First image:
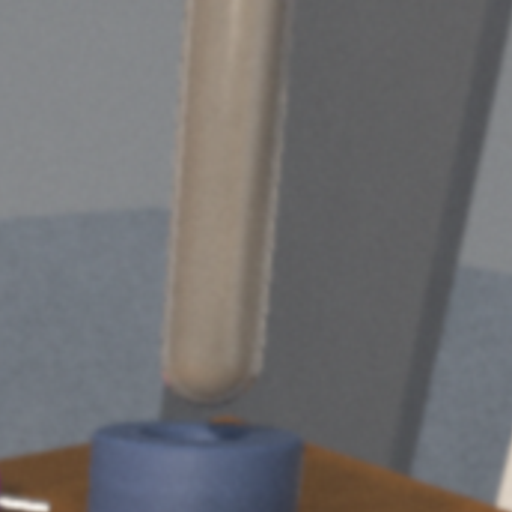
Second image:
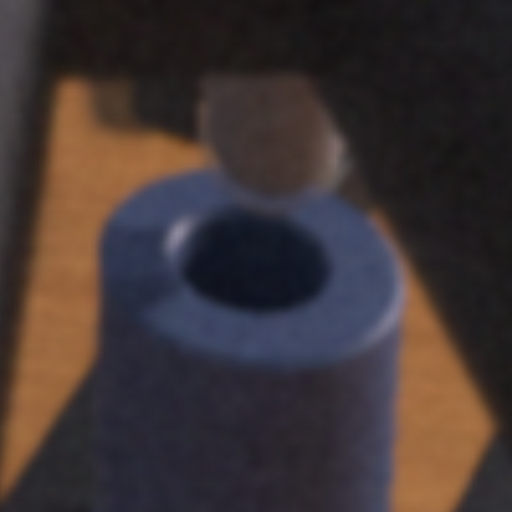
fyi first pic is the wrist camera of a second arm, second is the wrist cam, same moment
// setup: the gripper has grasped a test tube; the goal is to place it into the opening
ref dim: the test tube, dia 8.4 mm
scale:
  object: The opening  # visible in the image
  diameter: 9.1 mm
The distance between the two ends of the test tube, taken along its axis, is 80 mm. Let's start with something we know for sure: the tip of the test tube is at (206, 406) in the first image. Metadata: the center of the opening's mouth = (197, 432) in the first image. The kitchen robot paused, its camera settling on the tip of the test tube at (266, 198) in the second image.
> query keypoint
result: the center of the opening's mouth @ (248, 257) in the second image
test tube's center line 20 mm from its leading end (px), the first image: (226, 159)
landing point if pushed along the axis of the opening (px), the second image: (265, 235)

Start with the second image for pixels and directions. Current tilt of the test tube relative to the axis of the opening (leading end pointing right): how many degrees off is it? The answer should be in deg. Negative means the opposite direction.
0.0
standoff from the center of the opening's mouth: 2.6 mm

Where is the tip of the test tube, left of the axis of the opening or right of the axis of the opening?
right

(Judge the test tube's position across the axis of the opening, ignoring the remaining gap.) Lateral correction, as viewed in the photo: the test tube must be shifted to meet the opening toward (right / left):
Left
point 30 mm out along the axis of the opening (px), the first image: (225, 65)

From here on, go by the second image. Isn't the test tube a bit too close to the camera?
No

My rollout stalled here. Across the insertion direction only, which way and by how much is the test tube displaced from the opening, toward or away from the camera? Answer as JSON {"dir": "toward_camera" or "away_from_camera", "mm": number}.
{"dir": "away_from_camera", "mm": 2.4}
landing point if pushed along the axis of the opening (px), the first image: (204, 436)

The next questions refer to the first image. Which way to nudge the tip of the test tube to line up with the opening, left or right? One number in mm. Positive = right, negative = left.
-0.7

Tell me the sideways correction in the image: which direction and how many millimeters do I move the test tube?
Left, 0.7 mm
